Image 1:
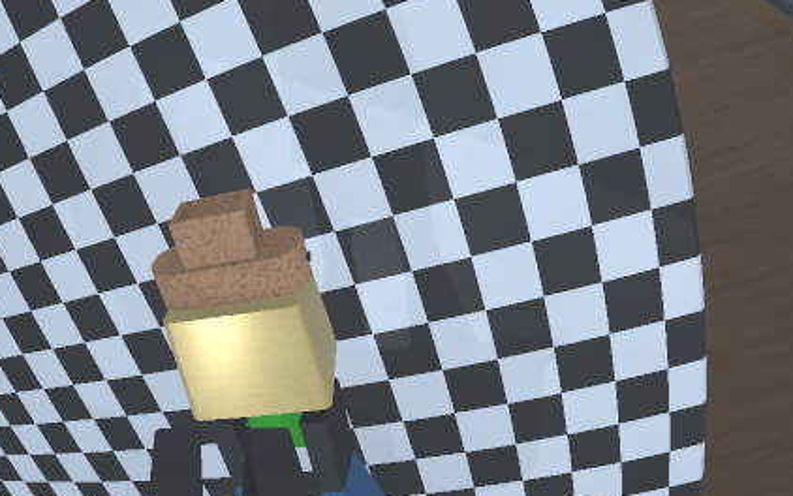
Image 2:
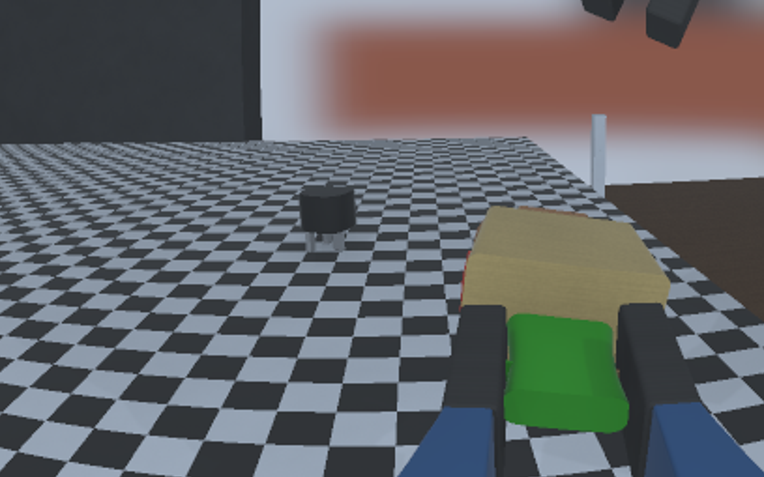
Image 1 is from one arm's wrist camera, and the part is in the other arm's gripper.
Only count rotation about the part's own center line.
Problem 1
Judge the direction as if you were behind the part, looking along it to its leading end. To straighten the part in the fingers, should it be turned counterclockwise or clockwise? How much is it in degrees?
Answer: counterclockwise, 8°
